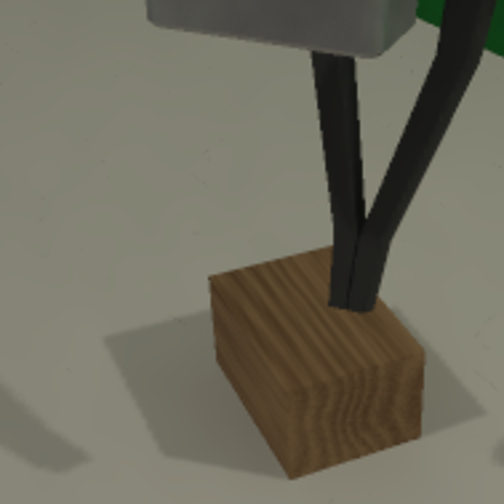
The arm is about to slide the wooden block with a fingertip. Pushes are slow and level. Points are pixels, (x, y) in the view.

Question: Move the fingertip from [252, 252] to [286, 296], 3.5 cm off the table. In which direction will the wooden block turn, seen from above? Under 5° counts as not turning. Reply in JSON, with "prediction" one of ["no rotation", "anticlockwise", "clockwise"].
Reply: {"prediction": "no rotation"}
